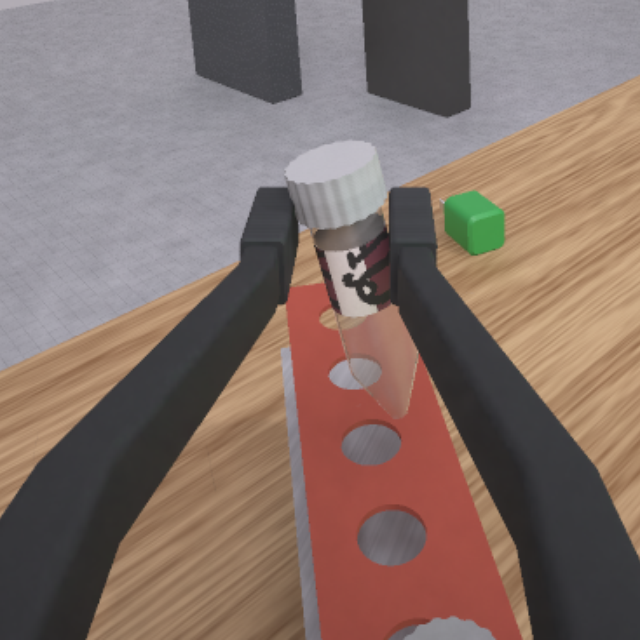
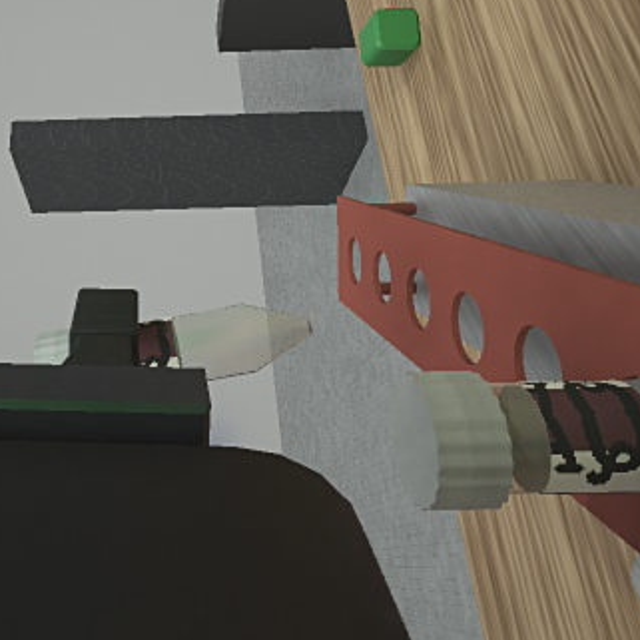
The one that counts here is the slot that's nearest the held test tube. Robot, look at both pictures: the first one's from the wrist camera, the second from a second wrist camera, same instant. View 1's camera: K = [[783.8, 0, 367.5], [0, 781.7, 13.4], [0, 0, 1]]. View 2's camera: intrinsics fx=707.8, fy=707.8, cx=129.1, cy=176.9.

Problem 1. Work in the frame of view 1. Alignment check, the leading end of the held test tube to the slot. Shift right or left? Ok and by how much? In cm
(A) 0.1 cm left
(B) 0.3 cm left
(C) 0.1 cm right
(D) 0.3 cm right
B
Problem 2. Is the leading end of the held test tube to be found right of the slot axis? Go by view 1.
Yes
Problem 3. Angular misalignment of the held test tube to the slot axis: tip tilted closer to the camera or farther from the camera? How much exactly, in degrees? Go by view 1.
Closer, 0.6°
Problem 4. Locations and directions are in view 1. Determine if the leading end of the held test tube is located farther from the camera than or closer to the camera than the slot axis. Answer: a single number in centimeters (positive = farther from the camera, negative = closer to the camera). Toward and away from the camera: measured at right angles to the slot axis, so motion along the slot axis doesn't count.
-0.4
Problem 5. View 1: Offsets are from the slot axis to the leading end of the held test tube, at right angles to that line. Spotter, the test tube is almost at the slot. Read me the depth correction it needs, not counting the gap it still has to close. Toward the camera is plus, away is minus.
-4 mm
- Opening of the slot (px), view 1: [391, 533]
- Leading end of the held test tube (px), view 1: [398, 412]
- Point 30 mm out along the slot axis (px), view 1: [385, 431]
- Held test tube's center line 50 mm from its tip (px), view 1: [346, 221]
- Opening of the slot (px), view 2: [466, 327]
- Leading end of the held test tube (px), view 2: [309, 325]
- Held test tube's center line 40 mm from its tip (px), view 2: [144, 357]
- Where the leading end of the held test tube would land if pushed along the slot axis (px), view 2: [475, 321]
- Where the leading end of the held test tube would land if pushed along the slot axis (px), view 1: [406, 548]
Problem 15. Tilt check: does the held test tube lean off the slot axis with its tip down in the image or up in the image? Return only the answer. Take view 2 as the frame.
Up
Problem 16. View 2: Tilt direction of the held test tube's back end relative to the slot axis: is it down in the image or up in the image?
Down
